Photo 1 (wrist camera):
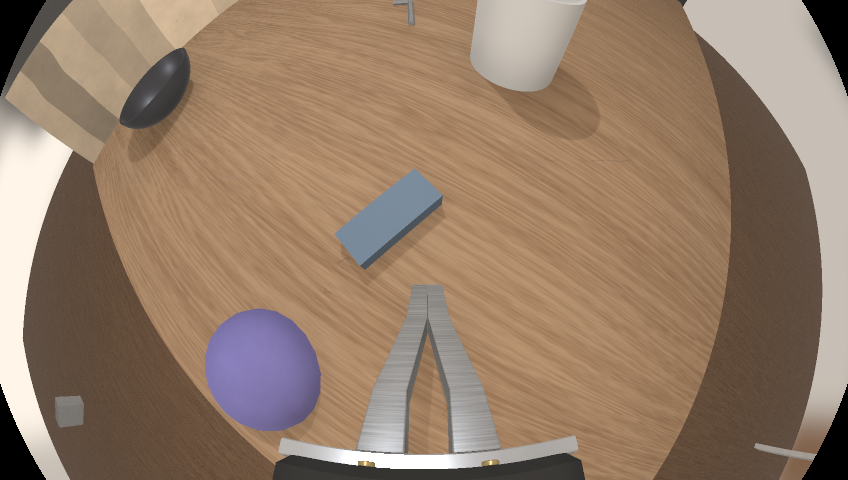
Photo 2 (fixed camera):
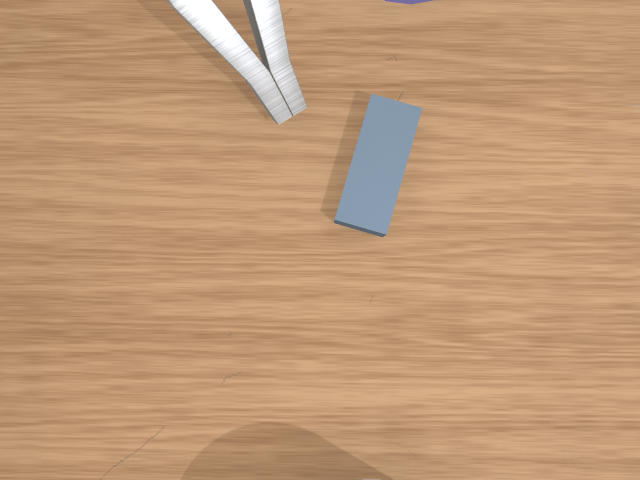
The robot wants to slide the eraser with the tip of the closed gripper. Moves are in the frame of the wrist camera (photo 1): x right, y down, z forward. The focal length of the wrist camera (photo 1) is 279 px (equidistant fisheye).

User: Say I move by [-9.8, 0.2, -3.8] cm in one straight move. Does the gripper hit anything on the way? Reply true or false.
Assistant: false

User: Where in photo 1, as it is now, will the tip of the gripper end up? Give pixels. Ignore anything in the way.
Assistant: [203, 302]

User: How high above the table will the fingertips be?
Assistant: 4.5 cm

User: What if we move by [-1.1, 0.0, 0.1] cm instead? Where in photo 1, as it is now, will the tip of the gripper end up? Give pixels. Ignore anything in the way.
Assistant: [405, 292]

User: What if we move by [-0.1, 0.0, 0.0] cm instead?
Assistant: [424, 293]
